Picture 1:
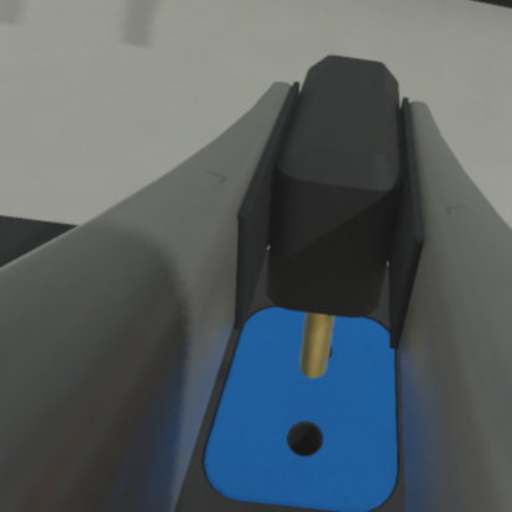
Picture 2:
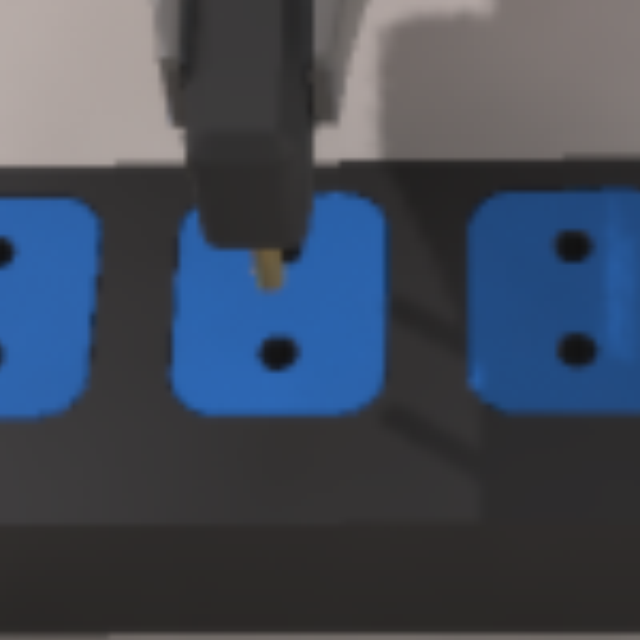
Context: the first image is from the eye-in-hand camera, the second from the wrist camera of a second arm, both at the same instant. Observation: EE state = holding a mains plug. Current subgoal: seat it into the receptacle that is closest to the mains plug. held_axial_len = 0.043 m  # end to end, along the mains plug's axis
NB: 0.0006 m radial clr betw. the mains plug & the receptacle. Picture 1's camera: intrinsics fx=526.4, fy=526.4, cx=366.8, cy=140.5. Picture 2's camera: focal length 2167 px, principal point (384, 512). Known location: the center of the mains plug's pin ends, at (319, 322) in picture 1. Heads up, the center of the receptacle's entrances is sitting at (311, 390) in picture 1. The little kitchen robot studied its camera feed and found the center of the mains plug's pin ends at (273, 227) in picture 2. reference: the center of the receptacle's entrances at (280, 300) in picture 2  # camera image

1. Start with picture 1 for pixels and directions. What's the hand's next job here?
It's lined up and straight, so guide it straight in.
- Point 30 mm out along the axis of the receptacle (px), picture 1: (328, 270)
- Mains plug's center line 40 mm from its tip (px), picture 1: (347, 115)
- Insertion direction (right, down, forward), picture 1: [-0.14, 0.88, 0.46]
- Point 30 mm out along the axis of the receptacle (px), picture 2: (263, 182)
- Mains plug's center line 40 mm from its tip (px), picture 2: (247, 48)
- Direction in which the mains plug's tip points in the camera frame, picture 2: [0.04, 0.47, 0.88]
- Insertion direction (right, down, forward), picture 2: [0.04, 0.47, 0.88]
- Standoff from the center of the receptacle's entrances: 18 mm
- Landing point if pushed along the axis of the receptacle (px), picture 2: (283, 298)
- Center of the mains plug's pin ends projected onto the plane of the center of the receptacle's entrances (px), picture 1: (309, 392)
